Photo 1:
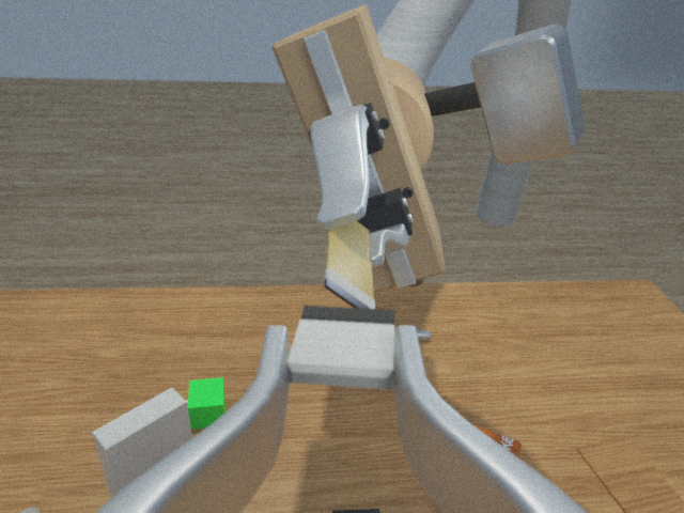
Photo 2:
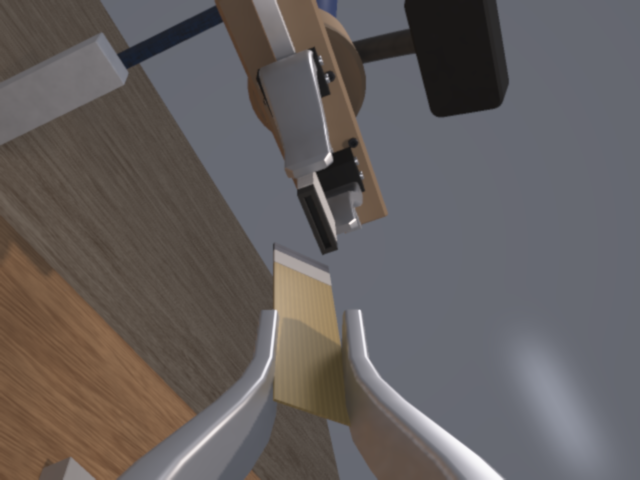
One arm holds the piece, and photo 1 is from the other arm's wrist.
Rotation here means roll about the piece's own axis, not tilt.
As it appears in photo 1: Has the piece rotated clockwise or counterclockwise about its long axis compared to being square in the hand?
Counterclockwise

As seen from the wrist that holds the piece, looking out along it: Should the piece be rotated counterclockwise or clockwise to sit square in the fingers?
Counterclockwise

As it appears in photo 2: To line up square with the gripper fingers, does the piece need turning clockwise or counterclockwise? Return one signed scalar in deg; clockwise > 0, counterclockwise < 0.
-30

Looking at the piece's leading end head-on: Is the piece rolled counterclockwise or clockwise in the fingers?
Counterclockwise
